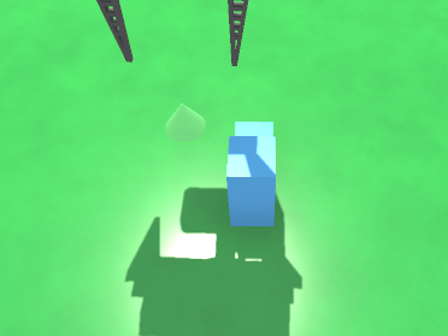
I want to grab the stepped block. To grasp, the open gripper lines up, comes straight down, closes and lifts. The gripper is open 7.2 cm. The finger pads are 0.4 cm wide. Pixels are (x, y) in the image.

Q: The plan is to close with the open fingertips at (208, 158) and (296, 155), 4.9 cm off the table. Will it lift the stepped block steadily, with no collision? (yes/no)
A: yes
